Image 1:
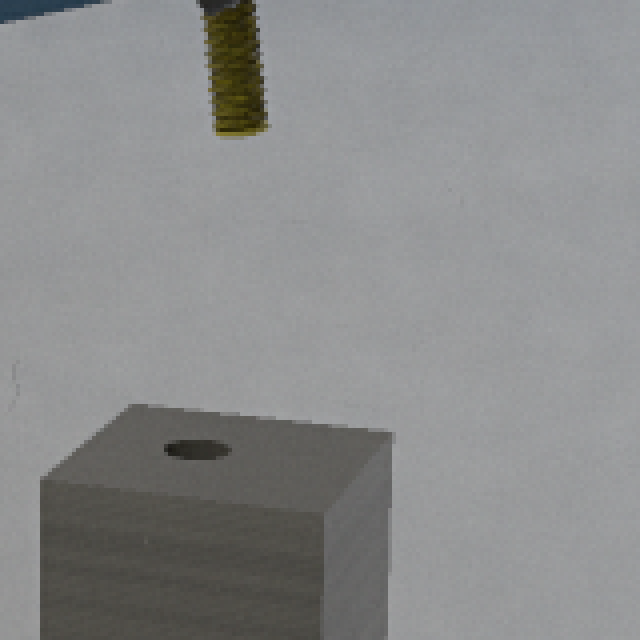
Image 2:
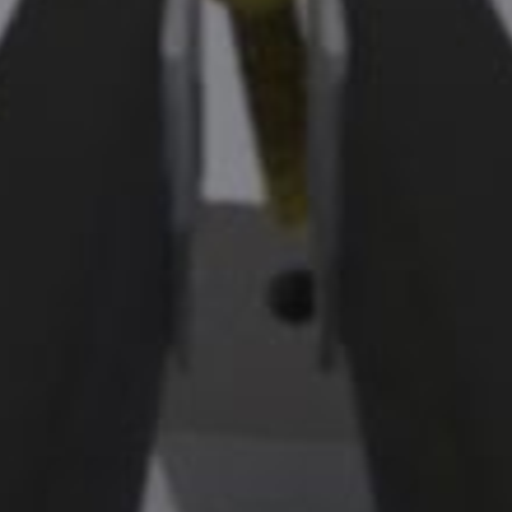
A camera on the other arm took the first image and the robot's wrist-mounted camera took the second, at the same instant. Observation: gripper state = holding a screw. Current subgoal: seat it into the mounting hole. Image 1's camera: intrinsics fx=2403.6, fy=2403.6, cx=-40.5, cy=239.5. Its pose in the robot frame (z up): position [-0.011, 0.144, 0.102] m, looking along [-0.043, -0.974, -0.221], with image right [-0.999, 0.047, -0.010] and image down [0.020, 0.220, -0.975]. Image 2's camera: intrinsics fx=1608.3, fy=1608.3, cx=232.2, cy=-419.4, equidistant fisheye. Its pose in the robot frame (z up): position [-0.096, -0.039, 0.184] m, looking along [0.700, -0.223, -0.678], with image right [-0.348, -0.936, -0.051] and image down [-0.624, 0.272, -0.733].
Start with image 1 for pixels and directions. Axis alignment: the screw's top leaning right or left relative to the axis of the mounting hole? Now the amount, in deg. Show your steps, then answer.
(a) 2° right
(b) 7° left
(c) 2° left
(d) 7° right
Tip at (241, 131)
10 mm back along its center line: (229, 16)
If it were straight, that would be at (243, 15)
The difference has a component of 13.7 px left
At about 11.89 px/mm, that's 13.7 / 11.89 = 1.2 mm
Its top leans asin(1.2 / 10) = 7° that way, so its tip points right
Answer: b
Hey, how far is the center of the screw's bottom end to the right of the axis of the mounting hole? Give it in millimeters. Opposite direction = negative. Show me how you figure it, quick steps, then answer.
Tip at (241, 131), mounting hole at (197, 449)
Gap along the axis ≈ 28.6 mm
Pushed straight in, it lands at (236, 451)
Its miss has a component of 39.2 px right
Scale that way ≈ 11.38 px/mm
Offset = 39.2 / 11.38 = 3.4 mm
Answer: +3.4
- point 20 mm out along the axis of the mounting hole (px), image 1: (200, 229)
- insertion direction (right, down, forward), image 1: [0.01, 0.98, 0.22]
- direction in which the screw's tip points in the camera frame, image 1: [0.13, 0.96, 0.25]
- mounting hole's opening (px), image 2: (297, 296)
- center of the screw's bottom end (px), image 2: (298, 205)
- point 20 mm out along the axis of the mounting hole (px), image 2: (293, 211)
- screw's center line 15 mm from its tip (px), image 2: (279, 101)
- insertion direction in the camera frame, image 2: [0.05, 0.73, 0.68]
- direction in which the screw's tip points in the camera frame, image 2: [0.12, 0.79, 0.59]
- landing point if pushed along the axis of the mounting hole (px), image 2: (303, 328)
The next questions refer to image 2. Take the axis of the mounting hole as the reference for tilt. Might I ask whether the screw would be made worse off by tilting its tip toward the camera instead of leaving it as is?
Yes
